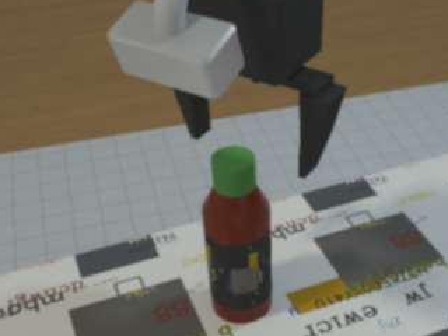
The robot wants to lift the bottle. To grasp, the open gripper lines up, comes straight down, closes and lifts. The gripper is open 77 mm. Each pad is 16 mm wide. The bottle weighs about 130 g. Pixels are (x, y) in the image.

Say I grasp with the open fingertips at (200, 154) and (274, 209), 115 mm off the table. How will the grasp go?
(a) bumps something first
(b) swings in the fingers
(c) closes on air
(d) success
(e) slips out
d
